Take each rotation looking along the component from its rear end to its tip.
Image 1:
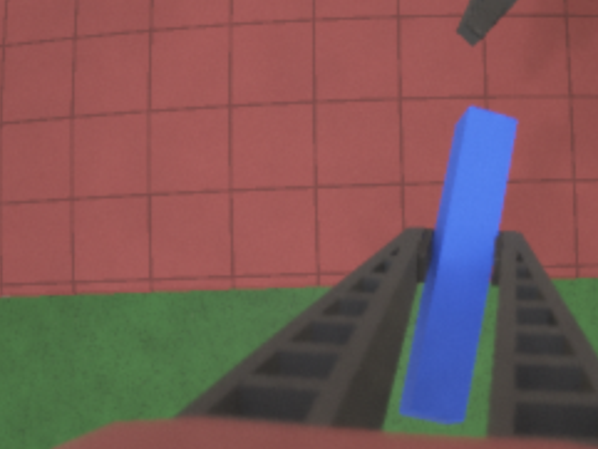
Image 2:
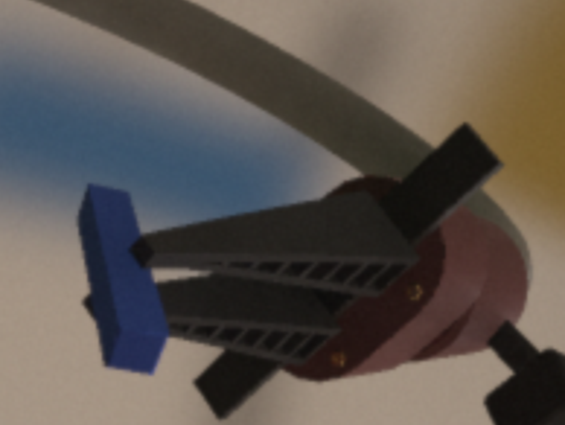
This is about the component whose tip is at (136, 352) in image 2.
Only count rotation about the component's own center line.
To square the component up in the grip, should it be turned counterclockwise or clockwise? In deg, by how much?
counterclockwise, 18.6°
